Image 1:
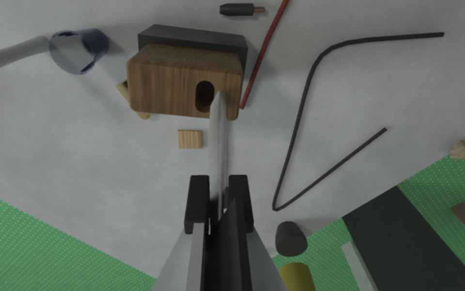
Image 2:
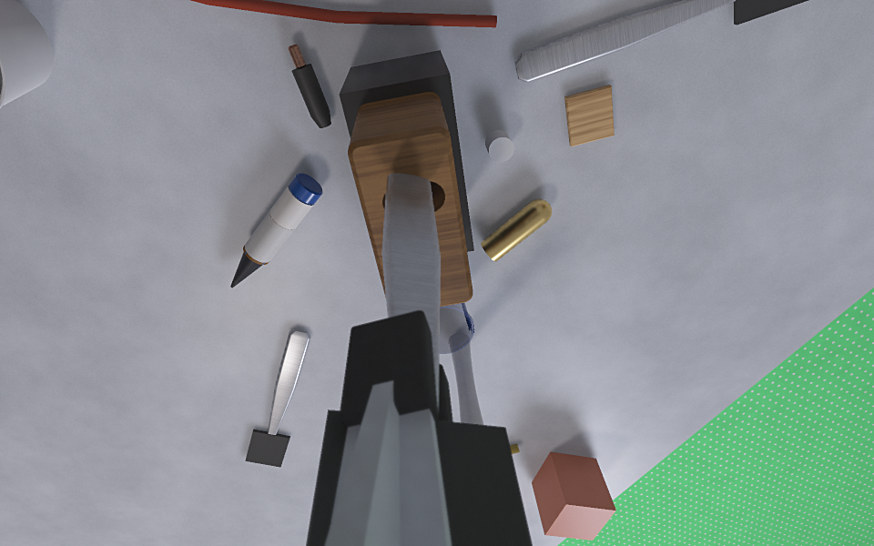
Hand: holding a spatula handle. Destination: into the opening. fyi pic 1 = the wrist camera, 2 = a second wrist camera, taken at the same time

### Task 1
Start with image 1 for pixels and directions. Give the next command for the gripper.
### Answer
Twist the spatula handle 21° counterclockwise, as seen from its rear end. Move the spatula handle 8.7 mm left. Then push it straight in.

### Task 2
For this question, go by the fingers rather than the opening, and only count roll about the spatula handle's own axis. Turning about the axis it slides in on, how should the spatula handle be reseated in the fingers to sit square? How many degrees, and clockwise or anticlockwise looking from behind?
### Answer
26 degrees anticlockwise
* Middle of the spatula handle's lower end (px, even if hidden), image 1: (217, 98)
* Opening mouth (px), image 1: (204, 97)
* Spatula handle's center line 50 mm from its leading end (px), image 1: (217, 134)
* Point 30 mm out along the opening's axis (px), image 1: (201, 116)
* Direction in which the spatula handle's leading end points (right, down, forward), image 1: [-0.05, -0.53, 0.85]
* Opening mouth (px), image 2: (413, 200)
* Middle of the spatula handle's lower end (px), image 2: (408, 178)
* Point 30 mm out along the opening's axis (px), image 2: (416, 239)
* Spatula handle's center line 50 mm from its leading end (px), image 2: (411, 245)
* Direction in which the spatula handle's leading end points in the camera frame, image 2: [-0.05, -0.53, 0.85]
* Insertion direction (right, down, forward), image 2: [-0.05, -0.54, 0.84]
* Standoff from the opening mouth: 0.2 mm
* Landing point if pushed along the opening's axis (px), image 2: (408, 178)
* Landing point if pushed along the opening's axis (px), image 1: (217, 98)
